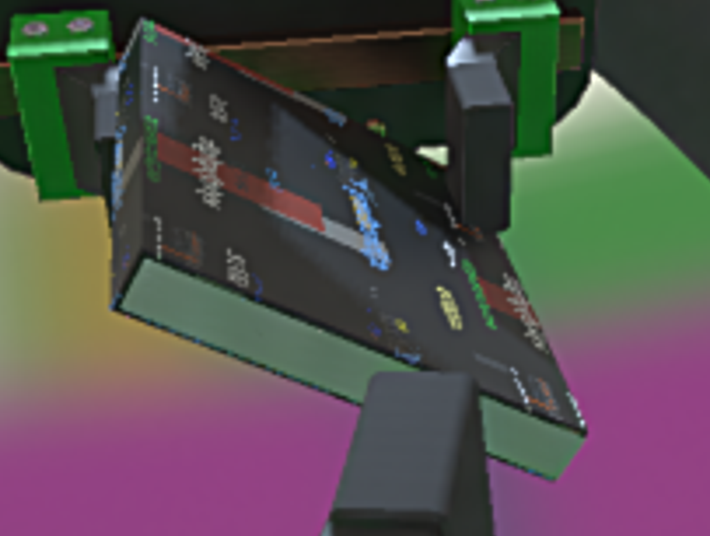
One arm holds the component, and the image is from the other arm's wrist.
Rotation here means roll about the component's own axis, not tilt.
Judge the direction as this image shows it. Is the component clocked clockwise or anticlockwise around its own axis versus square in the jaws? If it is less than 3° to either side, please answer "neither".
Clockwise
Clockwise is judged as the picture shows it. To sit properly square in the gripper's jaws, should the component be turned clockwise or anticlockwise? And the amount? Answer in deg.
Anticlockwise, 32°
